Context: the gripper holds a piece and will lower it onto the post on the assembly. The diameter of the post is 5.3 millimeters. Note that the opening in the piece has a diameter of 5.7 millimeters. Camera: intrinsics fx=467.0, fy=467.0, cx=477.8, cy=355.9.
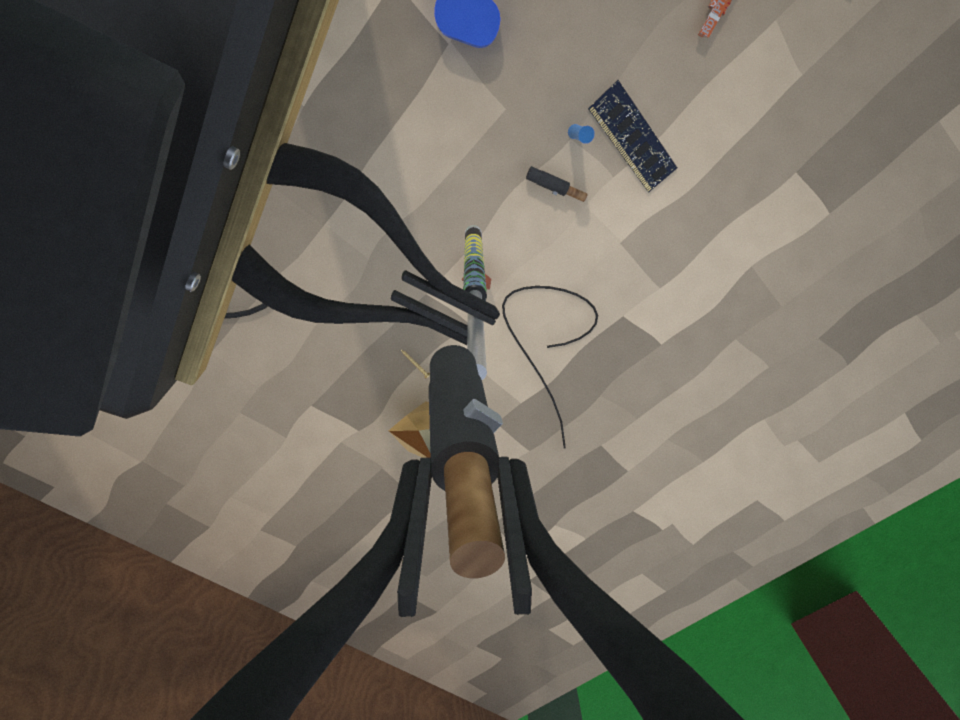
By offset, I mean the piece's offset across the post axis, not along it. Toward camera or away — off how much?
2.5 mm toward the camera.

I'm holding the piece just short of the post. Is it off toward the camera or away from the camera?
It's off toward the camera.

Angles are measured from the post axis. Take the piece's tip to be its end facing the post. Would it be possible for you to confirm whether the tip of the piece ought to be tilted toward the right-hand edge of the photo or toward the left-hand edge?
It ought to be tilted toward the right-hand edge.

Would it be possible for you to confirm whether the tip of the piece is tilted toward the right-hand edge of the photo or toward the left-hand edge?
It is tilted toward the left-hand edge.

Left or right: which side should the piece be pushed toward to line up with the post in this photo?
right
